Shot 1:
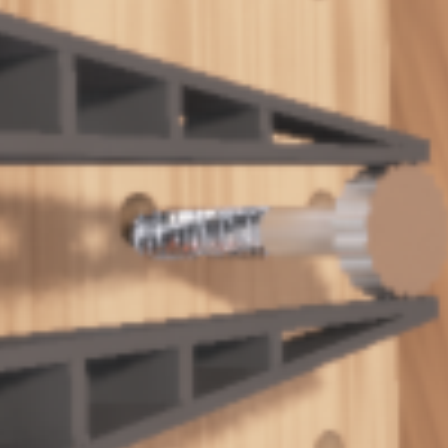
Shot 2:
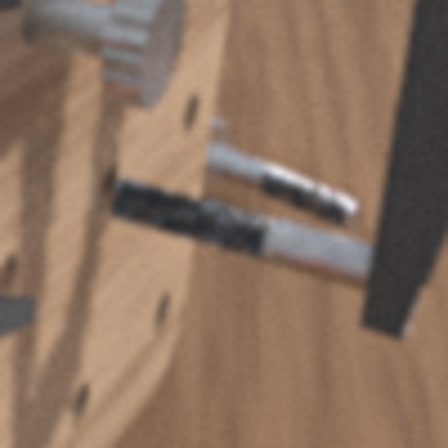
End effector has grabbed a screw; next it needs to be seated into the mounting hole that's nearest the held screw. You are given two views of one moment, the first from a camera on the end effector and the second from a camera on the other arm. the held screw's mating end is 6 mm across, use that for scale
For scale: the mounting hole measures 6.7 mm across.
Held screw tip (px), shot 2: (117, 197)
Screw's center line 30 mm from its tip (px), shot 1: (338, 231)
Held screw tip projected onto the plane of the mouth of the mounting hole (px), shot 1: (140, 234)
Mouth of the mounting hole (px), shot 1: (139, 219)
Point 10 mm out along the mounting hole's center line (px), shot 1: (196, 218)
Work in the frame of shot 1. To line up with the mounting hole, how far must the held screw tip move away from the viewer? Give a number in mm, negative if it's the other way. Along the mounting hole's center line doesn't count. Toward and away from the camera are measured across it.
-0.1
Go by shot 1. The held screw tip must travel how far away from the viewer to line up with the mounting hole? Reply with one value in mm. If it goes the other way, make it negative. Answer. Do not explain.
-0.1
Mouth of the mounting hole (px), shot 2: (109, 188)
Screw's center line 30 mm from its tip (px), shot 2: (339, 260)
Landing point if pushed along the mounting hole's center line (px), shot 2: (104, 193)
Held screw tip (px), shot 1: (150, 234)
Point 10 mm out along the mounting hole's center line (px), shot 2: (180, 207)
